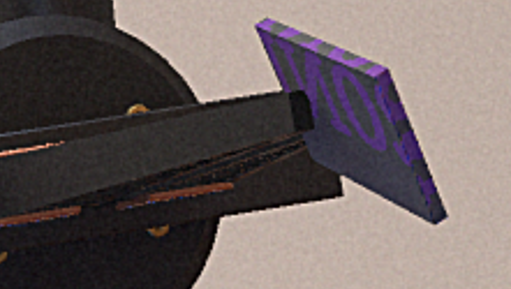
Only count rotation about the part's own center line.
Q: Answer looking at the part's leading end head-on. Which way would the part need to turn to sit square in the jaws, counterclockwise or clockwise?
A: Clockwise
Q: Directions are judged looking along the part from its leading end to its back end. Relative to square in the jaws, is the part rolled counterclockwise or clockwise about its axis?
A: Counterclockwise
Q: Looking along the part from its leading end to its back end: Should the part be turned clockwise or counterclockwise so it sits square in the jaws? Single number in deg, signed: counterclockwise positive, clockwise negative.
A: -25
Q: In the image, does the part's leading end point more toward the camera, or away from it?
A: Toward
